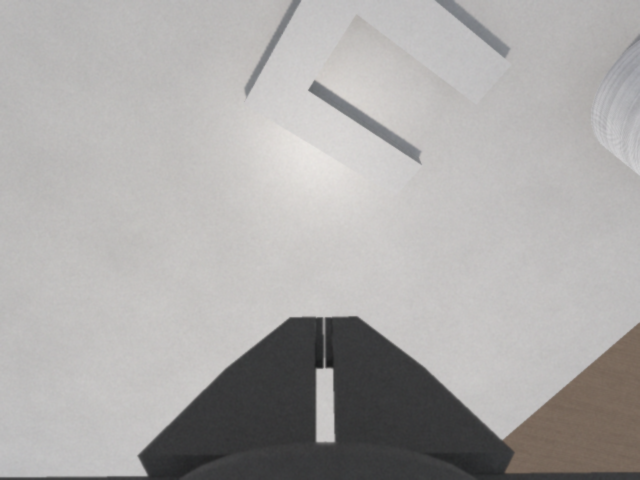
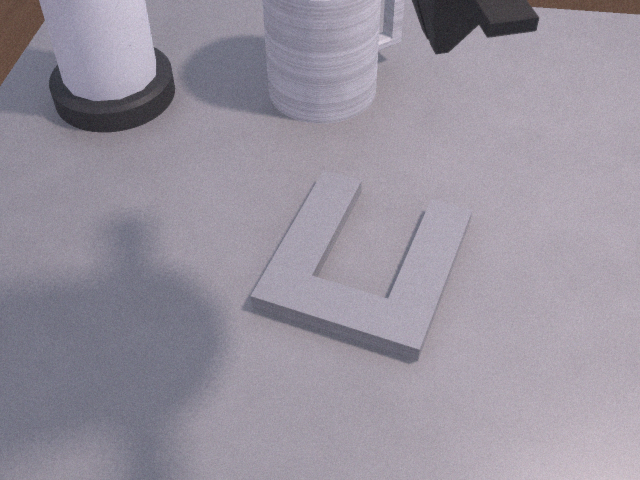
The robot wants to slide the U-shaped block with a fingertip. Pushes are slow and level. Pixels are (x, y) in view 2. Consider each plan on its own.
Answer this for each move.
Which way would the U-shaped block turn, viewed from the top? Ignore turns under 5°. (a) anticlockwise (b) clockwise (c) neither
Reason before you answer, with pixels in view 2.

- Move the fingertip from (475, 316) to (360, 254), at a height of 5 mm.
Center of mass: (362, 265)
Looking along the push, its line passes 7 mm right of the center of mass.
Pushing on the right turns it counterclockwise.
Answer: a

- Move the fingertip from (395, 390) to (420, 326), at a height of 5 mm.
Center of mass: (362, 265)
Looking along the push, its line passes 45 mm right of the center of mass.
Pushing on the right turns it counterclockwise.
Answer: a

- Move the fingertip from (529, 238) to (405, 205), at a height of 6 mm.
Center of mass: (362, 265)
Looking along the push, its line passes 58 mm right of the center of mass.
Pushing on the right turns it counterclockwise.
Answer: a

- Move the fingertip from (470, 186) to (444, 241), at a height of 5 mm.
Center of mass: (362, 265)
Looking along the push, its line passes 39 mm left of the center of mass.
Pushing on the left turns it clockwise.
Answer: b

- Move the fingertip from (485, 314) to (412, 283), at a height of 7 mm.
Center of mass: (362, 265)
Looking along the push, its line passes 2 mm right of the center of mass.
That leaves almost no lever to turn it.
Answer: c

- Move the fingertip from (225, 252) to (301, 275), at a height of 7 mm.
Center of mass: (362, 265)
Looking along the push, its line passes 22 mm right of the center of mass.
Pushing on the right turns it counterclockwise.
Answer: a
